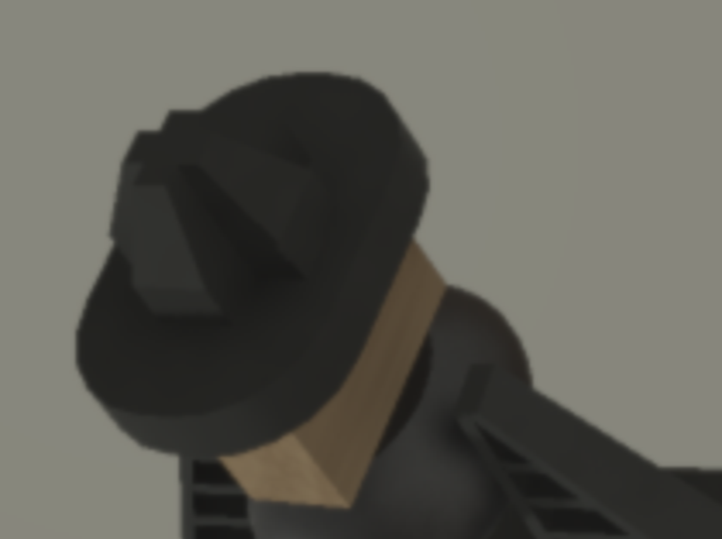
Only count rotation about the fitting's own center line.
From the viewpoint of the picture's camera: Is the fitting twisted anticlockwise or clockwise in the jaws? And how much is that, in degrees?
clockwise, 3°
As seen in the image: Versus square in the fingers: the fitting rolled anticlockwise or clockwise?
clockwise
